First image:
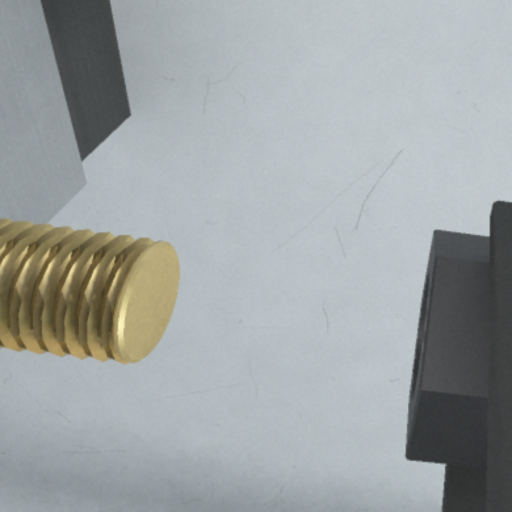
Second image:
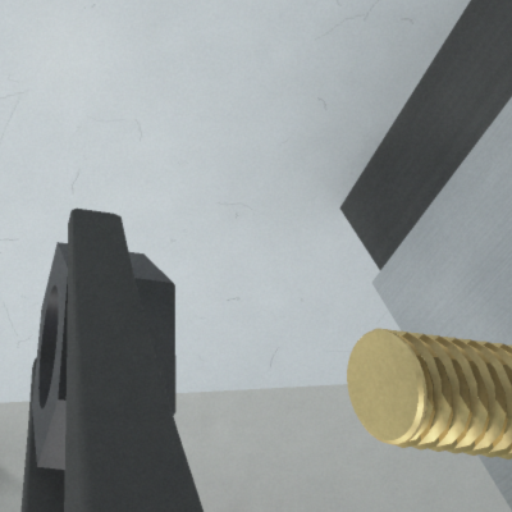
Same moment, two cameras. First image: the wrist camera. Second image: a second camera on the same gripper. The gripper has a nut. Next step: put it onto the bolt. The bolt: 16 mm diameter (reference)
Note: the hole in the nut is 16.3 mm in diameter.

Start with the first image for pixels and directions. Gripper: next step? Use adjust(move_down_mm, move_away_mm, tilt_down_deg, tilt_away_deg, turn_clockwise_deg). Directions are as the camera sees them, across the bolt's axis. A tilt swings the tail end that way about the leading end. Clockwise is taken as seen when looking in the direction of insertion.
adjust(0.0, 0.0, 0, 0, 0)
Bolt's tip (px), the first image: [154, 301]
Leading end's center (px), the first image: [420, 334]
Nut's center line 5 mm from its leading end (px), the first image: [457, 339]
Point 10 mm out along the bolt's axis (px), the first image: [232, 311]
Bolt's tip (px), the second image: [379, 384]
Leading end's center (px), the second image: [144, 356]
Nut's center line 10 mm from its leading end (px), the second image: [73, 348]
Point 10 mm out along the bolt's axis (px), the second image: [313, 376]
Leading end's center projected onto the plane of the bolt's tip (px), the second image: [379, 384]
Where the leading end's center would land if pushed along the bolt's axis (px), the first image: [154, 301]
